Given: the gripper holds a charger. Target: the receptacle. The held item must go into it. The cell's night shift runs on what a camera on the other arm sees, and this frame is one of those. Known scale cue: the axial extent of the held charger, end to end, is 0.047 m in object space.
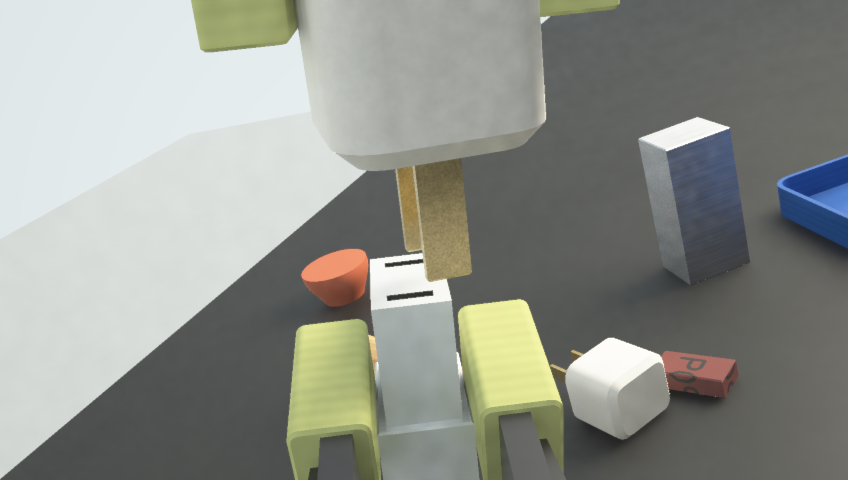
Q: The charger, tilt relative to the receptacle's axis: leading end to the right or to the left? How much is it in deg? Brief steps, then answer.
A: Leading end at (437, 262)
30 mm back along its center line: (414, 52)
If it were straight, that would be at (415, 52)
The difference has a component of 1.6 px to the left
At about 7.55 px/mm, that's 1.6 / 7.55 = 0.2 mm
Its tail end leans asin(0.2 / 30) = 0° that way
Answer: 0°
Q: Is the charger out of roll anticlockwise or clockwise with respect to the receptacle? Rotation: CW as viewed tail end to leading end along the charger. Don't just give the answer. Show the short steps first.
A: Across its leading end, its midline runs from (416, 266) to (457, 257)
Matched to the receptacle, that would run from (415, 264) to (458, 259)
So it's rolled about 10° anticlockwise
Answer: Anticlockwise
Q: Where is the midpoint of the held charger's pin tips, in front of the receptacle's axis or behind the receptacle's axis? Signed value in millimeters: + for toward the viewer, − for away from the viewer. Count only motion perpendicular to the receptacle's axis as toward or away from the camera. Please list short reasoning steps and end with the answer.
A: Leading end at (437, 262), receptacle at (407, 278)
Gap along the axis ≈ 3.9 mm
Pushed straight in, it lands at (439, 286)
Its miss has a component of 11.6 px toward the viewer
Scale that way ≈ 2.67 px/mm
Offset = 11.6 / 2.67 = 4.3 mm
Answer: 4.3
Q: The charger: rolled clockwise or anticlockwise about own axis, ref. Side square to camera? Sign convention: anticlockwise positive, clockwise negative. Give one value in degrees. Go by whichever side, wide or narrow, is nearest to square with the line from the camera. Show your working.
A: Across its leading end, its midline runs from (416, 266) to (457, 257)
Square to the camera, that would run from (415, 264) to (458, 259)
So it's rolled about 13° anticlockwise
Answer: 13
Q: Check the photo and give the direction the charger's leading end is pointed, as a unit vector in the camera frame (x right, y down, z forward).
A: [0.11, 0.93, 0.34]
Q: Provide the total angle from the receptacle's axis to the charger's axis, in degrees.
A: 1°
